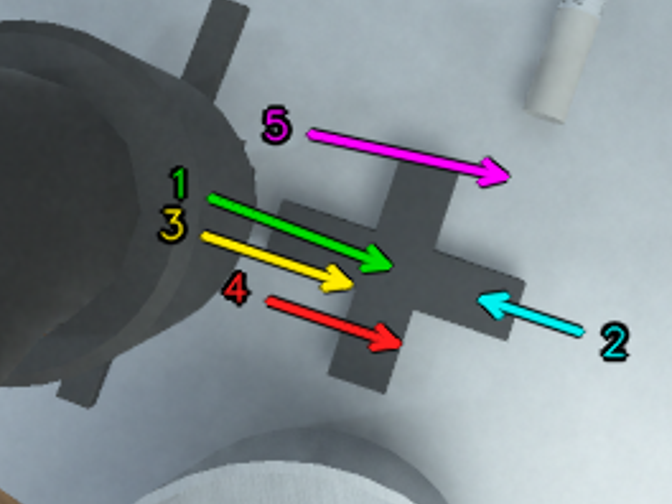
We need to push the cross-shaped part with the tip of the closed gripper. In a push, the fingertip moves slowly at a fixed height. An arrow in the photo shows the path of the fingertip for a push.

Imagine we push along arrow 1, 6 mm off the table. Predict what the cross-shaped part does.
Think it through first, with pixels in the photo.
The push goes from [211, 198] to [386, 265].
In the photo, it goes mostly right.
The center of mass is at [394, 269].
The push's line passes through the center of mass.
Pushing right, through the center of mass, slides it with almost no turn.
Answer: It slides along with almost no turn.
